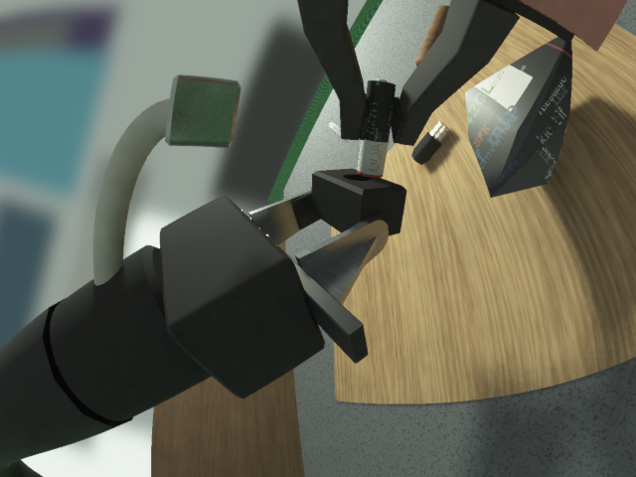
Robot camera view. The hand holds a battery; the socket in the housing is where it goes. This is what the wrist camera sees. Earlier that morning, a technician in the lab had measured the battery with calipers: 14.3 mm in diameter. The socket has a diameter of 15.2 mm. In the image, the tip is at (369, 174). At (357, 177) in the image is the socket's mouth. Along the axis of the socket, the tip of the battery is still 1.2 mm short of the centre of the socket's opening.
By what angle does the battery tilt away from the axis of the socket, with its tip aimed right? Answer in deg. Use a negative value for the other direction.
-3
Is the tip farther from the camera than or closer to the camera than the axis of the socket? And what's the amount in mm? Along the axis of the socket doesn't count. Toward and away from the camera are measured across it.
Unclear from this view: probably between 3 mm closer and 8 mm farther. A closer look or another angle would help.
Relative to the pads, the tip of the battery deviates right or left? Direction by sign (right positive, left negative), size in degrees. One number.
-3
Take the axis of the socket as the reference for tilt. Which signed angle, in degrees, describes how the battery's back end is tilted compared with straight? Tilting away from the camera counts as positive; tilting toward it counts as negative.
-4°
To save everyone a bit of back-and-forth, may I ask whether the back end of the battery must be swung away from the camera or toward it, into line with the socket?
Away
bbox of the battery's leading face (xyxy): [356, 170, 382, 178]
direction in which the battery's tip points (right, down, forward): [-0.07, 0.85, 0.52]
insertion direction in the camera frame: [-0.03, 0.89, 0.45]
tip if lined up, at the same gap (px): (357, 175)
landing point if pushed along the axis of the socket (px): (369, 176)
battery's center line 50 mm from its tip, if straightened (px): (376, 82)
